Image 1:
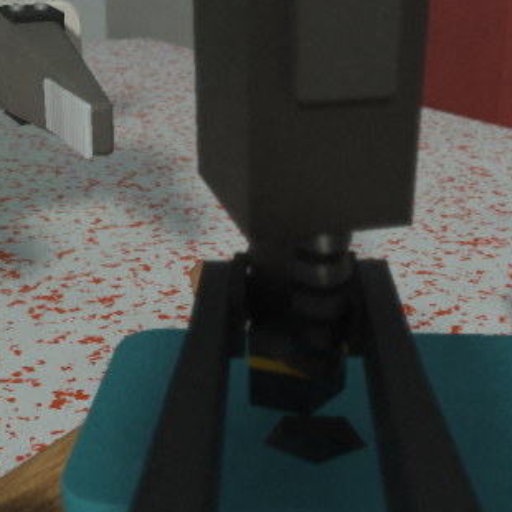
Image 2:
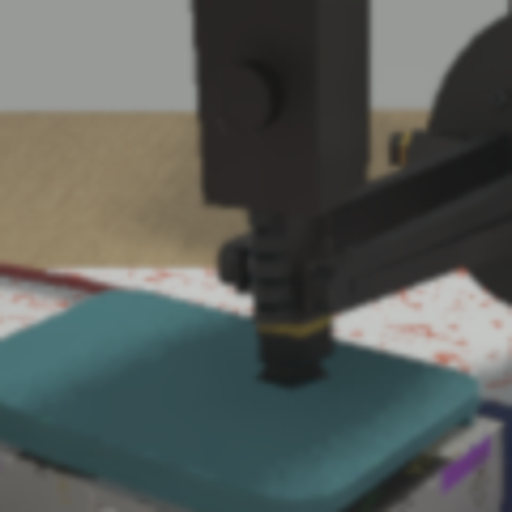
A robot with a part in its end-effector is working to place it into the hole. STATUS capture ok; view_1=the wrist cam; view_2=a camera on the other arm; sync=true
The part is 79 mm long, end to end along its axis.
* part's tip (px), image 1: (292, 390)
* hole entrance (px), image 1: (315, 436)
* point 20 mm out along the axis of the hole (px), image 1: (318, 325)
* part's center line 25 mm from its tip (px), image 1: (295, 251)
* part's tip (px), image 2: (293, 355)
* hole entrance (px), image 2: (292, 372)
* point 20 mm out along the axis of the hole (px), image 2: (285, 285)
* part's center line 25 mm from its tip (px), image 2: (290, 237)
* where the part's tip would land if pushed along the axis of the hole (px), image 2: (295, 383)
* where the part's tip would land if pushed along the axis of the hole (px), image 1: (291, 424)

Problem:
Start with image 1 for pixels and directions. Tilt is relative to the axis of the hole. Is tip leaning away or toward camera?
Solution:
away

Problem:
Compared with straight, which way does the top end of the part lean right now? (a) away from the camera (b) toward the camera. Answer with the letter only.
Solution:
b

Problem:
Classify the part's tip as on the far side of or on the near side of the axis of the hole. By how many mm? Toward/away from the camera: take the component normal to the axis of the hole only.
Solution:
4 mm to the far side

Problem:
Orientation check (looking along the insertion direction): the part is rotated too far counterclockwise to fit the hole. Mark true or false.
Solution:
True

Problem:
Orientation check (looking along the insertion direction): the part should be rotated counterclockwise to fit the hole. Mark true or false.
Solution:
False

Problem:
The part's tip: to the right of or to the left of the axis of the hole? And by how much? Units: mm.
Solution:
4 mm left

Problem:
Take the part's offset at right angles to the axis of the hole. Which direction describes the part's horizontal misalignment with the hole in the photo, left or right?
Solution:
Left

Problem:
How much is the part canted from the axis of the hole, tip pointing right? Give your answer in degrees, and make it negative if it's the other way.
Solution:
0

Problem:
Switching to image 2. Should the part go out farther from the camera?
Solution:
Yes

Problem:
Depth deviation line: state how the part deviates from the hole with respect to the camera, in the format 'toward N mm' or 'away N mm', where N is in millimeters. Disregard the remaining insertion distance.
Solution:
toward 6 mm
